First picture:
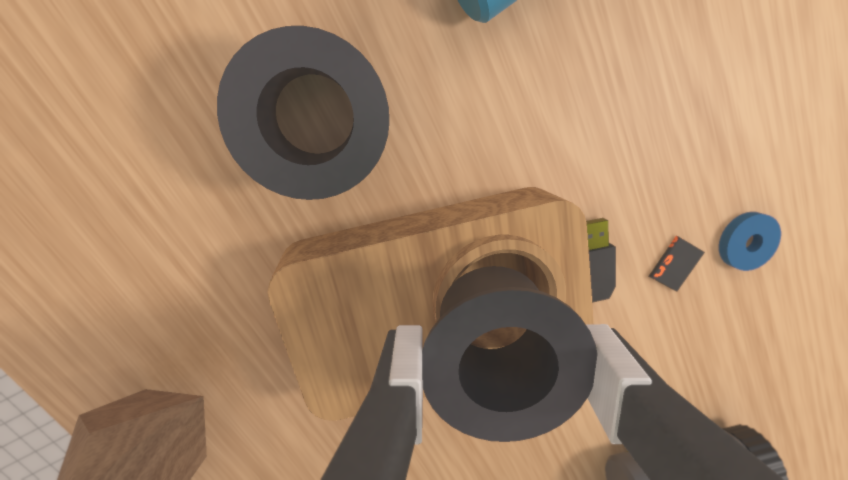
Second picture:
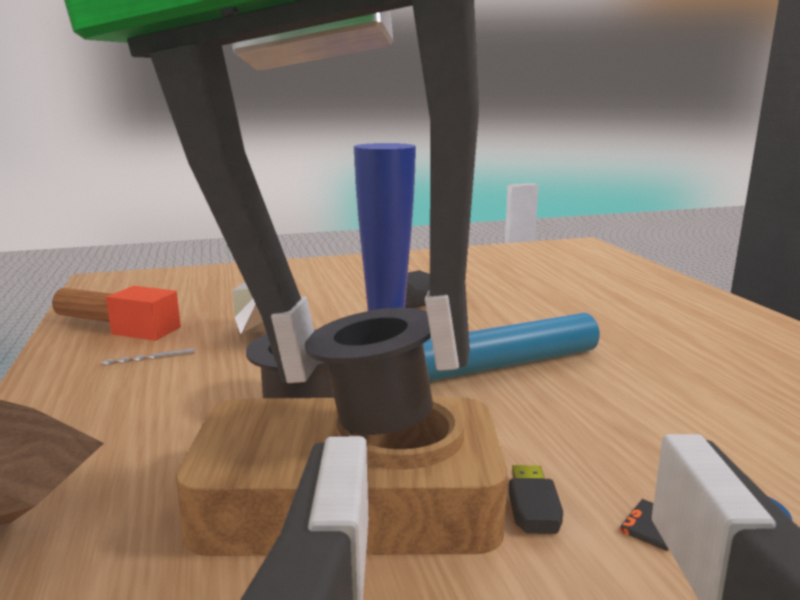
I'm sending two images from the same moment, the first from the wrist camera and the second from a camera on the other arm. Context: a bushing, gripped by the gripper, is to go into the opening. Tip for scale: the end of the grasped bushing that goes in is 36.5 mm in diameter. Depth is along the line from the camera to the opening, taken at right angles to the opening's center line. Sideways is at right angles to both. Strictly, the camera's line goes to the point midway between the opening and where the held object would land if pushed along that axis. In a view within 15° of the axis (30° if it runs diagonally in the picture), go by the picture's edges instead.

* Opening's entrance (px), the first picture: [502, 304]
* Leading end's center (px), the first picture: [491, 314]
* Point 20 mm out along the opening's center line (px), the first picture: [523, 332]
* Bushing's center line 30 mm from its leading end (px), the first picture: [506, 365]
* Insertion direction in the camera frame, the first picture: [-0.16, -0.30, 0.94]
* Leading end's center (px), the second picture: [385, 410]
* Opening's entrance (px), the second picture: [400, 420]
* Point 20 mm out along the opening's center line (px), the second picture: [400, 373]
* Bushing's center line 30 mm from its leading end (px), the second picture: [372, 337]
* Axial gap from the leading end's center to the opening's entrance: 5 mm
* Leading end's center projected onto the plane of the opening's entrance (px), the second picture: [386, 421]
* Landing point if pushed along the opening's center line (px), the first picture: [488, 308]
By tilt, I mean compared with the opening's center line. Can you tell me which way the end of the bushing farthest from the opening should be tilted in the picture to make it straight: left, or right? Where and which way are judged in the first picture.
Right
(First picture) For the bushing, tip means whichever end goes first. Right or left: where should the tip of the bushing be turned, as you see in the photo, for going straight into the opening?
left
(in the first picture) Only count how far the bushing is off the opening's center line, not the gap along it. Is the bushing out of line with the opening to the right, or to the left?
left
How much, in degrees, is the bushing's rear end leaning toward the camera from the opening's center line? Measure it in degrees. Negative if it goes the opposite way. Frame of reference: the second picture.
-1
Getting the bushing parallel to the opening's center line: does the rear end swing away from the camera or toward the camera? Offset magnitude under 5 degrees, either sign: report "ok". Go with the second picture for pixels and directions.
ok
